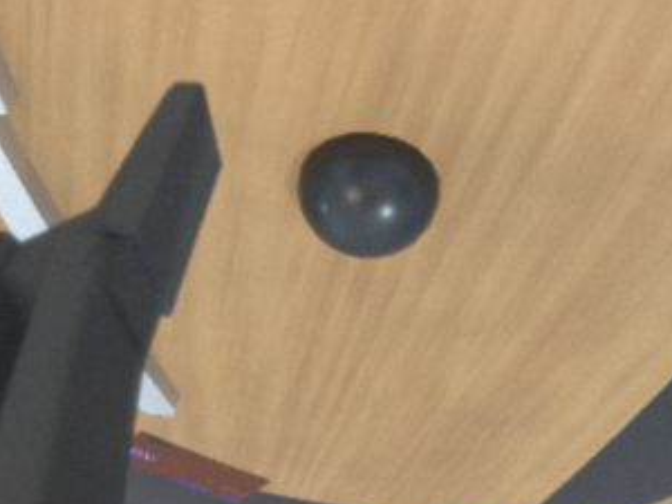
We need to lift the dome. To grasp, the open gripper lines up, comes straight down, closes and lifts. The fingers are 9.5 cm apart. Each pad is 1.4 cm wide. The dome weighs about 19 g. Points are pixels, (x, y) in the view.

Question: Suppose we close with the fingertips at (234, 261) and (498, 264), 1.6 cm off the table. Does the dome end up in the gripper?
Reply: No
